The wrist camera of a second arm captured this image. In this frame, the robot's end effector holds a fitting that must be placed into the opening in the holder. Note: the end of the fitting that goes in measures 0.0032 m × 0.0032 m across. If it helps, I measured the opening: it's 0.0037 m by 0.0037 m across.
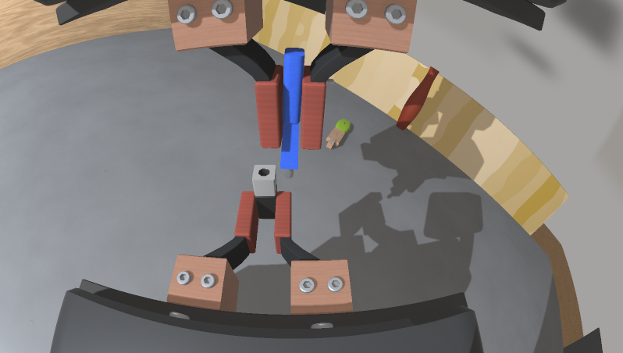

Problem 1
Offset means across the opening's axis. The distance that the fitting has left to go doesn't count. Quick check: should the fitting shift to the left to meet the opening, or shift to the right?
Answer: It should shift to the left.
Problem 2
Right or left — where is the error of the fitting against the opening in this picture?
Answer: Right
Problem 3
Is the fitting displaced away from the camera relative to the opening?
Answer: No
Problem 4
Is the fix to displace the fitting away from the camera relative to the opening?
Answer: Yes
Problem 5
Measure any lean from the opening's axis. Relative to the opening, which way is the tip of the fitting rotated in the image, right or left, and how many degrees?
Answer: Left, 3 degrees
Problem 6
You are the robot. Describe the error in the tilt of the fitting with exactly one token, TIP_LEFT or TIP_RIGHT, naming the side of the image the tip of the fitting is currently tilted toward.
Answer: TIP_LEFT
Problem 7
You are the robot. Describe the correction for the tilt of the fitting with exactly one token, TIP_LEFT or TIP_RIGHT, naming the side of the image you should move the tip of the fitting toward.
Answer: TIP_RIGHT
